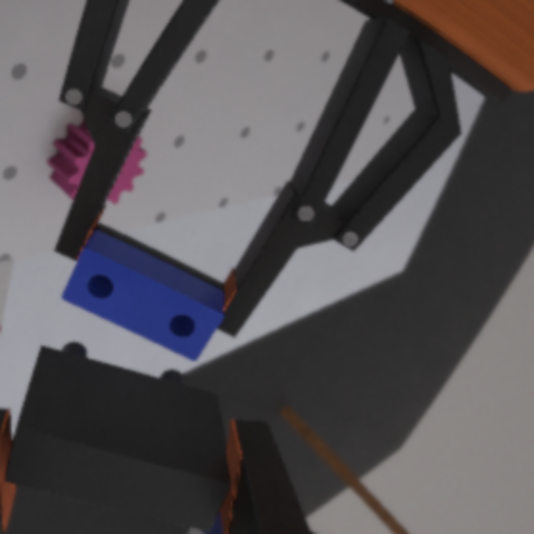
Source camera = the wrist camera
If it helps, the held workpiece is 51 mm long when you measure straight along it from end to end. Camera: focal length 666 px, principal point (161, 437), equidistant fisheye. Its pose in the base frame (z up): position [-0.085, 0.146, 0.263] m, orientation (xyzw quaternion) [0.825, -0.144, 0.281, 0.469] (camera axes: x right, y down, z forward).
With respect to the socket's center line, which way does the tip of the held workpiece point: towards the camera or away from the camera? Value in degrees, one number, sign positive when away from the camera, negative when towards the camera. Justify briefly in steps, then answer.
If it were straight, the held workpiece would be seen about 33° from end-on
It's seen about 27° from end-on
Its tail end leans 33 - 27 = 6° towards the camera, so its tip points away from the camera
Answer: 6
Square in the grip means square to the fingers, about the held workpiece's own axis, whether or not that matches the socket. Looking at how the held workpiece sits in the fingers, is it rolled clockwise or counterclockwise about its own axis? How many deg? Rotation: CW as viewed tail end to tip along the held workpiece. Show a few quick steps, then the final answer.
Across its tip, its midline runs from (62, 349) to (183, 383)
Square in the fingers, that would run from (60, 362) to (186, 369)
So it's rolled about 14° clockwise
Answer: clockwise, 14 deg
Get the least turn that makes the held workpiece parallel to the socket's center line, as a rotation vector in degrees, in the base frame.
[2, -7, 6]
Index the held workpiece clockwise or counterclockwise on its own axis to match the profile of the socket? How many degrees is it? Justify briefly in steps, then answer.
Across its tip, its midline runs from (62, 349) to (183, 383)
Matched to the socket, that would run from (65, 341) to (180, 389)
So it's rolled about 8° counterclockwise
Answer: clockwise, 8 deg
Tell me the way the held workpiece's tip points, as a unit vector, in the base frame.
[0.53, -0.44, -0.73]
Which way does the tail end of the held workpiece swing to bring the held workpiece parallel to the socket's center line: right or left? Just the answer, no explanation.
left
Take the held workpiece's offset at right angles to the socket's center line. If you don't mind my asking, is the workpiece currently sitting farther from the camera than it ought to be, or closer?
farther
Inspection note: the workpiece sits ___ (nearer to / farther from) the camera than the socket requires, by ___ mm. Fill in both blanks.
Farther from, 4.6 mm
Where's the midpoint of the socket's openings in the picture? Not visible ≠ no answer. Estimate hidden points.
(141, 306)
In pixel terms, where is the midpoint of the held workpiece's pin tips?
(123, 366)
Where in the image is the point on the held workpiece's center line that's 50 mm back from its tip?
(117, 479)
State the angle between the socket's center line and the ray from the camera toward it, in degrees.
28 deg
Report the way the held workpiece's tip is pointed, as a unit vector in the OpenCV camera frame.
[-0.03, -0.54, 0.84]
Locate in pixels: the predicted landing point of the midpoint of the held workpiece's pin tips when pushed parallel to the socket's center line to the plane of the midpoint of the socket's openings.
(137, 319)
